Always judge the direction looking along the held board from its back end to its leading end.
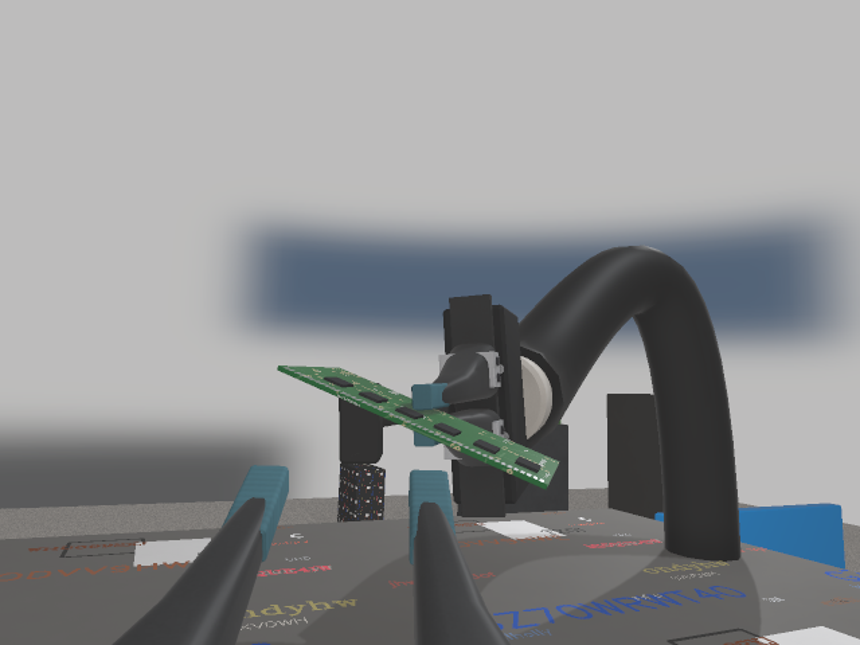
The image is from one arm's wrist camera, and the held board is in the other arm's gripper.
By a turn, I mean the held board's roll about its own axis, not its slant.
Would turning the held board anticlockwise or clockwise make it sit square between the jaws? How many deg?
25 deg clockwise
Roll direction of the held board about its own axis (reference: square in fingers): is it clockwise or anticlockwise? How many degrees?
25 deg anticlockwise
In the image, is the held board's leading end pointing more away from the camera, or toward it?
Toward
